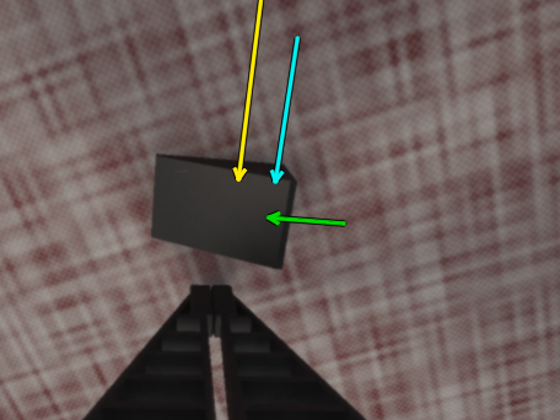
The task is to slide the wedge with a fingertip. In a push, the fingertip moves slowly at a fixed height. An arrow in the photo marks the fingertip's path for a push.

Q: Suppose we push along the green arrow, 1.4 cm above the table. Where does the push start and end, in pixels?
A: From (344, 223) to (268, 217)

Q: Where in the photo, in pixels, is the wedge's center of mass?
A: (233, 208)

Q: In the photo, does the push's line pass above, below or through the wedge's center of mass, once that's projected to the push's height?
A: Through it

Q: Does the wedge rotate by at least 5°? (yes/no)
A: no
